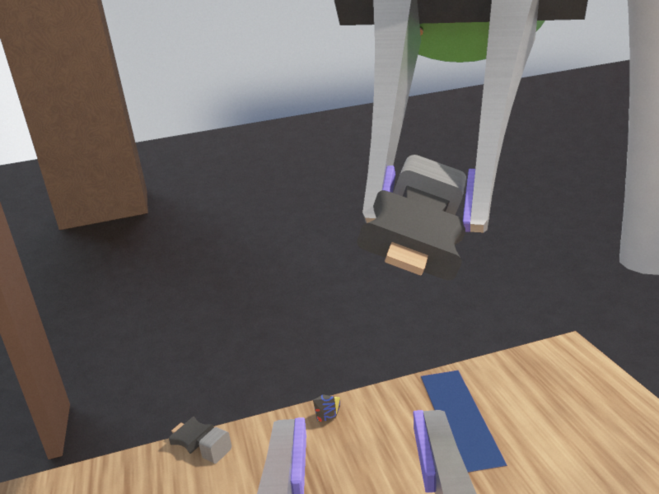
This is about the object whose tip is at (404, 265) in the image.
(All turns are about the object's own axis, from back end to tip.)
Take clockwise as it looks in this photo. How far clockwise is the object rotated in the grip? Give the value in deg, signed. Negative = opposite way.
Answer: 19.2
